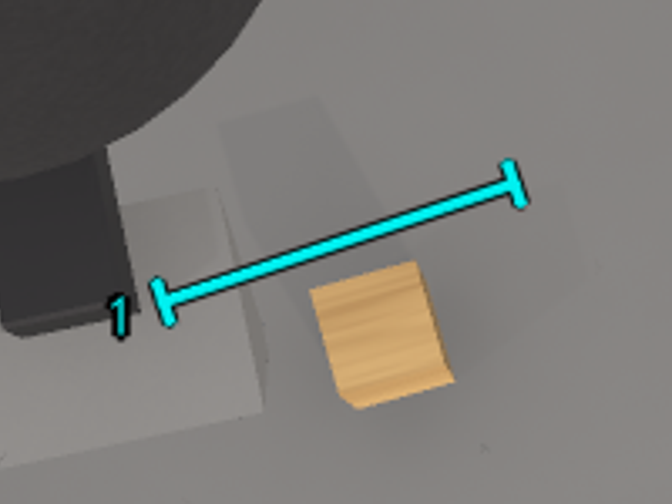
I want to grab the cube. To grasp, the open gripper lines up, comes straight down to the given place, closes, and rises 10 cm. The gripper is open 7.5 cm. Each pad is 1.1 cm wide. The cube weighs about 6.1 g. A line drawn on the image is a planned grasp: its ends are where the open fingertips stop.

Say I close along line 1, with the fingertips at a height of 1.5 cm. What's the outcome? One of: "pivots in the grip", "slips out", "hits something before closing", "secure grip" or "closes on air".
closes on air
